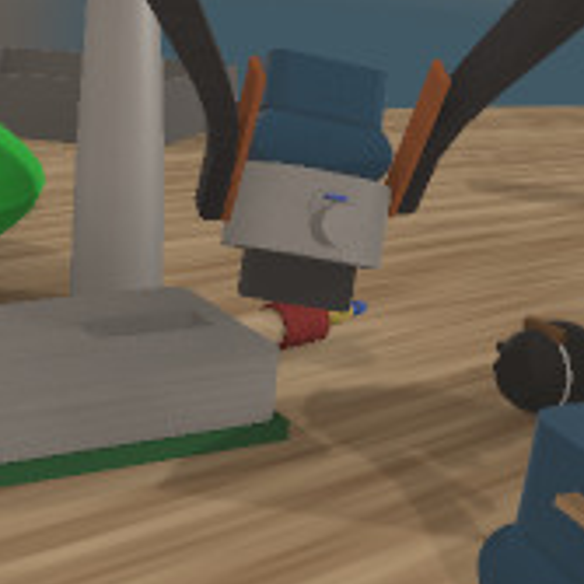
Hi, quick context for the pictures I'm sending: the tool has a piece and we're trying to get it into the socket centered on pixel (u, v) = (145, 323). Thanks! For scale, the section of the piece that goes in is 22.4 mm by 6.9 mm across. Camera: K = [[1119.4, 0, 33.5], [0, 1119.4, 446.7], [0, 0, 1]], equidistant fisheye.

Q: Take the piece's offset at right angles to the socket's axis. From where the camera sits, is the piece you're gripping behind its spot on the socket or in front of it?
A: Behind
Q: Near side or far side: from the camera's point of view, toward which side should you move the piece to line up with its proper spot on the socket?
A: Near side
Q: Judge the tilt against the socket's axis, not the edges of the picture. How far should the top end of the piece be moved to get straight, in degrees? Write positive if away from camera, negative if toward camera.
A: -17°
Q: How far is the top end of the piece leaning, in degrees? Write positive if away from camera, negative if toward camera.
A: +17°
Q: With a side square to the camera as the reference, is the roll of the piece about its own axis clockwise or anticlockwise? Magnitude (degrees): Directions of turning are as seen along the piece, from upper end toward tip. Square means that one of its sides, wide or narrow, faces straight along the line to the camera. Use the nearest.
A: Anticlockwise, 19°
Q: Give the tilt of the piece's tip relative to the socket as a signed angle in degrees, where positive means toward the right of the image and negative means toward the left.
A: -5°
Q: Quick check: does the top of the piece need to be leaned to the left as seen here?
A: Yes.
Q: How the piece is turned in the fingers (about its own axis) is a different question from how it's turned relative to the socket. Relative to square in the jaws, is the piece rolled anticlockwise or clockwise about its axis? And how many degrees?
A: 0°
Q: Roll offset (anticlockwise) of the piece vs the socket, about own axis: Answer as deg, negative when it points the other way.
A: -16
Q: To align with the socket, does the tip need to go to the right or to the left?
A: Left
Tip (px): [293, 304]
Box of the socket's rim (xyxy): [75, 309, 214, 339]
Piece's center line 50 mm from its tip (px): [326, 65]
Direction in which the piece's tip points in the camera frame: [-0.14, 0.98, 0.17]
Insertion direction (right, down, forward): [-0.01, 0.90, 0.43]
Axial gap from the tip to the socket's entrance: 2.6 mm
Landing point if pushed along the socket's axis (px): [292, 316]
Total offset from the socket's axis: 31.3 mm
